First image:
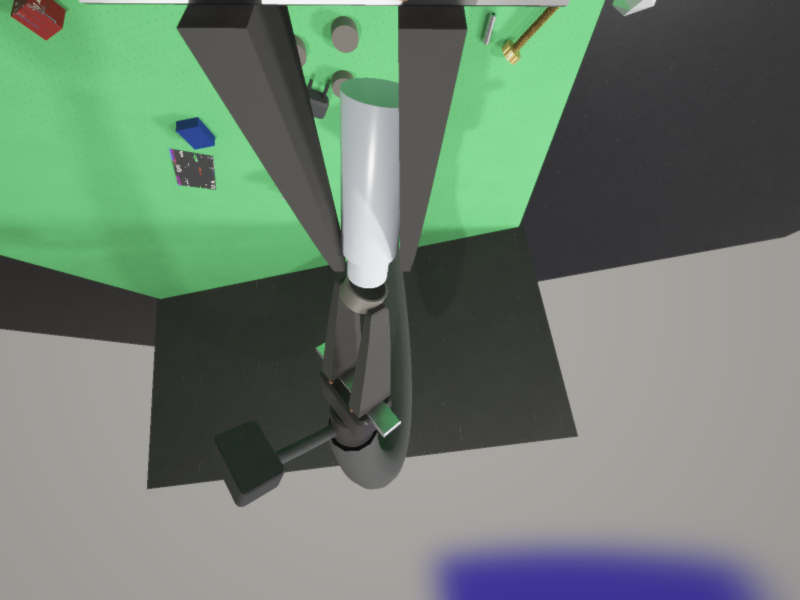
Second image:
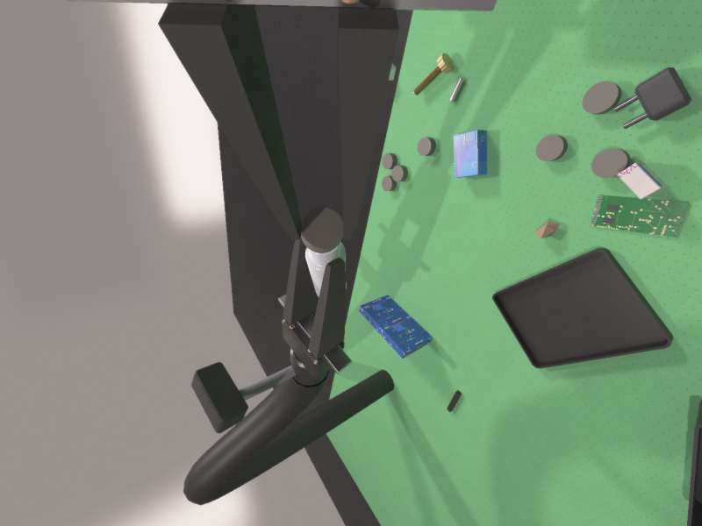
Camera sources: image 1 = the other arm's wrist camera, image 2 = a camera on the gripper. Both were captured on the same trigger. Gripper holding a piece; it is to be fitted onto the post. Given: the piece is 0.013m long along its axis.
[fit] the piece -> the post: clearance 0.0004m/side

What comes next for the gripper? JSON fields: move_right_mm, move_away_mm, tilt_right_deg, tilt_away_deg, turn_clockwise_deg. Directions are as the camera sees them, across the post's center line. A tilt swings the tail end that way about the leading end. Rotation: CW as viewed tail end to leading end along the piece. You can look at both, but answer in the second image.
{"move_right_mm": 0.9, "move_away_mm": -0.4, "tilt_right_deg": -10, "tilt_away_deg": 16, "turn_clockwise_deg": 0}

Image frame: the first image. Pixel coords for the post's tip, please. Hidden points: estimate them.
(367, 274)

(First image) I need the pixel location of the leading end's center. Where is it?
(367, 284)

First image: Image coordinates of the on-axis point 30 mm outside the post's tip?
(364, 305)

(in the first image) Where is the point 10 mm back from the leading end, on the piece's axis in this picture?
(362, 293)

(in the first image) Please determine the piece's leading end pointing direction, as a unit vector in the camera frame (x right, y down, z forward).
[0.45, -0.58, -0.68]

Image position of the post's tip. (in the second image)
(323, 239)

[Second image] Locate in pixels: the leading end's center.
(321, 233)

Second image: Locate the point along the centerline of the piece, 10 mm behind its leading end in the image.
(323, 229)

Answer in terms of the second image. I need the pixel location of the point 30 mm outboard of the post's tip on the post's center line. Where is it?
(319, 215)

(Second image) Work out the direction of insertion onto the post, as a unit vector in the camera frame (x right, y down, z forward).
[-0.02, 0.42, 0.91]

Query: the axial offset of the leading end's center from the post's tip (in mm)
8 mm

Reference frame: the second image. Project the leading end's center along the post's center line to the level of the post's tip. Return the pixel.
(322, 239)

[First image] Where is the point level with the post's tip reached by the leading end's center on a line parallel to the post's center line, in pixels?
(368, 275)

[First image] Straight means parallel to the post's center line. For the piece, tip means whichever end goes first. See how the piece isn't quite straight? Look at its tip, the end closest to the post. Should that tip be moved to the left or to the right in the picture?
Left

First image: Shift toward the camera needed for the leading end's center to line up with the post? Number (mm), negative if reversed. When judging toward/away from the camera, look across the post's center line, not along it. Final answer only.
-1

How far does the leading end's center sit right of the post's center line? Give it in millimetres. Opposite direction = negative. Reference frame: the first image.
1
